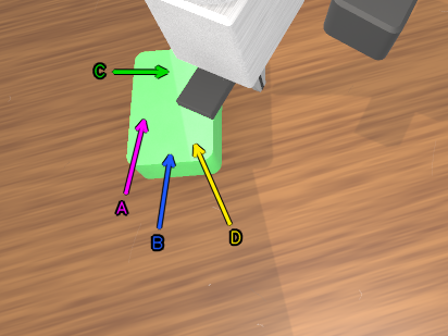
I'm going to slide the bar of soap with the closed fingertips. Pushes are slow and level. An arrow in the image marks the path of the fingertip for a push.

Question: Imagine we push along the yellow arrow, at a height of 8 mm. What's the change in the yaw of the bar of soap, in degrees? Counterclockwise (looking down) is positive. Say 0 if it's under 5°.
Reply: 0

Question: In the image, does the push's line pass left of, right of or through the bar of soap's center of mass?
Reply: Through it

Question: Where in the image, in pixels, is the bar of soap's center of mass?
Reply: (177, 112)

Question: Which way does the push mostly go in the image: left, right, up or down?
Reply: up

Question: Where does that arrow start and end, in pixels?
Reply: From (229, 223) to (195, 145)
